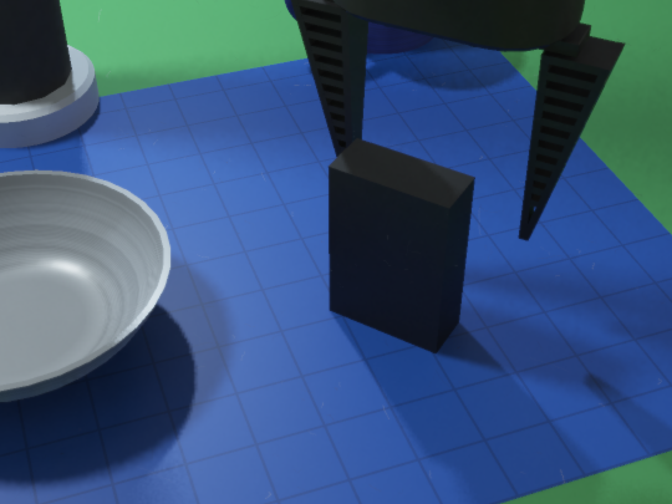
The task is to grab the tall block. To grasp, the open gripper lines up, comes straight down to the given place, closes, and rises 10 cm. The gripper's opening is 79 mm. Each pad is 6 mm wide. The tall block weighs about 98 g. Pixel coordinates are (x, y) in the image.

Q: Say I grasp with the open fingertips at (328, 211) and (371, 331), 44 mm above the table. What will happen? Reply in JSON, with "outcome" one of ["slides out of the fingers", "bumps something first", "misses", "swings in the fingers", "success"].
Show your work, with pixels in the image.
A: Way in: clear.
The fingers overlap it by 38 mm from their tips.
They meet a corner or a slope.
That's too steep for friction to hold.
Answer: {"outcome": "slides out of the fingers"}
